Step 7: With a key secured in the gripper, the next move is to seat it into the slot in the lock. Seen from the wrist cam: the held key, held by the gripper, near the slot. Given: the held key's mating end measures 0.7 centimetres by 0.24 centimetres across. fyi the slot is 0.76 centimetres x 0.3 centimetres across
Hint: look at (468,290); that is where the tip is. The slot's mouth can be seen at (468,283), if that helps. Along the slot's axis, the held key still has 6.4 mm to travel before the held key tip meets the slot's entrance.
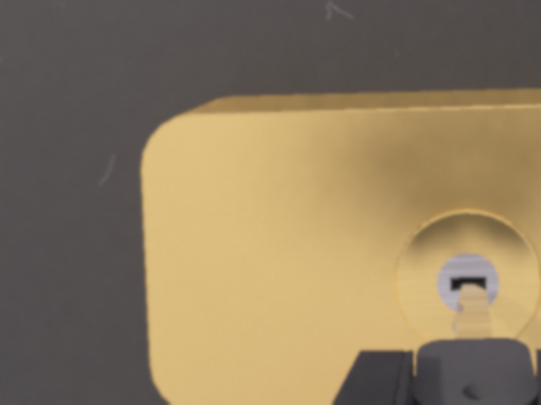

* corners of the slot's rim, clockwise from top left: (449,277), (486,276), (486,290), (450,291)
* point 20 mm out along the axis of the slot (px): (469,329)
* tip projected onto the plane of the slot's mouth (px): (468,277)
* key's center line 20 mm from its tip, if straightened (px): (469,339)

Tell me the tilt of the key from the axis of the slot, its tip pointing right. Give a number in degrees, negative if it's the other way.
-1

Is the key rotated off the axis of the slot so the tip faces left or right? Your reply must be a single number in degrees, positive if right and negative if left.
-1

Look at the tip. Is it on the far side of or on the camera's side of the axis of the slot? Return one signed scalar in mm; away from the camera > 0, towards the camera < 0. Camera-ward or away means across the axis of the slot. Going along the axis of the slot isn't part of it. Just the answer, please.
-1

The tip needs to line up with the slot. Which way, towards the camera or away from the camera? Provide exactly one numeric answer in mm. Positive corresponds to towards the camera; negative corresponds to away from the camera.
-1

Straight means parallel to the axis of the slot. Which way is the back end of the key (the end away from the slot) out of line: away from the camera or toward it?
Away from the camera
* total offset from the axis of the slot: 1 mm
